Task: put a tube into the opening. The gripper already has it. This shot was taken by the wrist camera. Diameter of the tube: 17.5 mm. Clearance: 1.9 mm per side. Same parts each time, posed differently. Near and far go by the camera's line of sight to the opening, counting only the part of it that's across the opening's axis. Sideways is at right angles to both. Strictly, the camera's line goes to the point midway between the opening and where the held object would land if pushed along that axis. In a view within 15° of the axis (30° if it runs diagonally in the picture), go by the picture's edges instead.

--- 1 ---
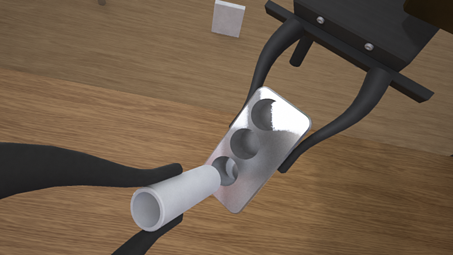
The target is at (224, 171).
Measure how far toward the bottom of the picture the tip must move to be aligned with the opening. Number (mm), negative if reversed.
0.0
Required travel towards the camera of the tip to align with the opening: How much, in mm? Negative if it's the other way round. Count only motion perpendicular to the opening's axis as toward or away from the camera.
0.0
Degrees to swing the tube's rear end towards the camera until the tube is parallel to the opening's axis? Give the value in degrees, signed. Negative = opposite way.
0
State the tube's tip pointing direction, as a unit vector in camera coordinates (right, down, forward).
[0.39, -0.01, 0.92]
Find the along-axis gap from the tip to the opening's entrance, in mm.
24.6

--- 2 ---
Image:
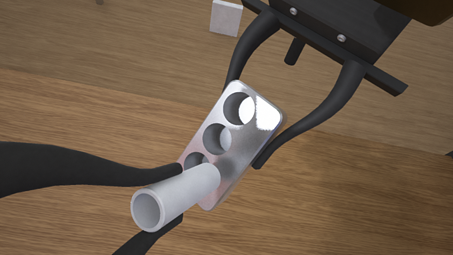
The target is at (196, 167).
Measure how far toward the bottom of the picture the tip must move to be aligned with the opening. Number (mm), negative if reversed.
-8.4
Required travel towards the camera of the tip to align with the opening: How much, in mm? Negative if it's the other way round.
-13.3
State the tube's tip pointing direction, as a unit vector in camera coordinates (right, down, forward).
[0.39, -0.04, 0.92]
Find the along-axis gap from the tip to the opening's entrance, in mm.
13.3

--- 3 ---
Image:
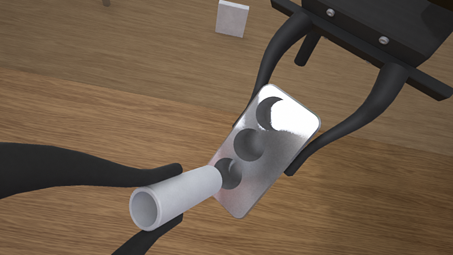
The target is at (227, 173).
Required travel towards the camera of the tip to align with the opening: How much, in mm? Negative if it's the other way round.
3.7
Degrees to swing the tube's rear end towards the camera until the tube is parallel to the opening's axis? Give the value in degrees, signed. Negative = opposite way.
1
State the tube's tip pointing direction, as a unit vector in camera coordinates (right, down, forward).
[0.43, 0.00, 0.90]
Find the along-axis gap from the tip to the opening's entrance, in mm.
17.5

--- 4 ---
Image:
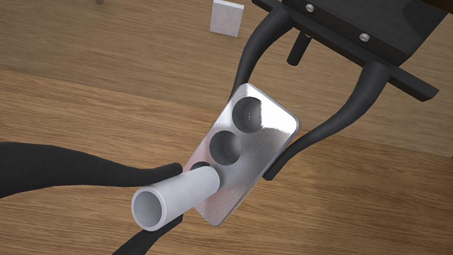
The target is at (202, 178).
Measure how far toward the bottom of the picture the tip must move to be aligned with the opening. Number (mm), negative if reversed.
-2.3
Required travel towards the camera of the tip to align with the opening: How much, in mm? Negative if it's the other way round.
-4.2
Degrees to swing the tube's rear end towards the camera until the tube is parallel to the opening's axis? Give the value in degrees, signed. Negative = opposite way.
-2
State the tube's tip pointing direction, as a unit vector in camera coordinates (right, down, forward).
[0.36, 0.02, 0.93]
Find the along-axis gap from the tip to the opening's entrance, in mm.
3.9

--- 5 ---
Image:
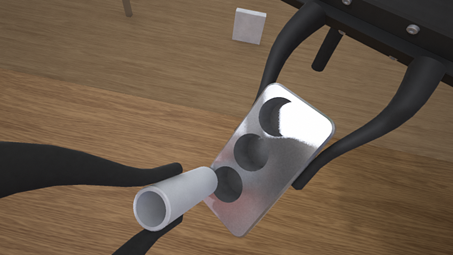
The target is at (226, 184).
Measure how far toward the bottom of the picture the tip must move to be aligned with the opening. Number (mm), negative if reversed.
6.5
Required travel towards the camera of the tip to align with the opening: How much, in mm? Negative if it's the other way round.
12.2
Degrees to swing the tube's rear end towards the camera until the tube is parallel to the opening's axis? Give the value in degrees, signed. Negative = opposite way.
-9
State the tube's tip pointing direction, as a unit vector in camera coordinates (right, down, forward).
[0.31, 0.03, 0.95]
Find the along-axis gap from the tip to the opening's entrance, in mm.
2.7
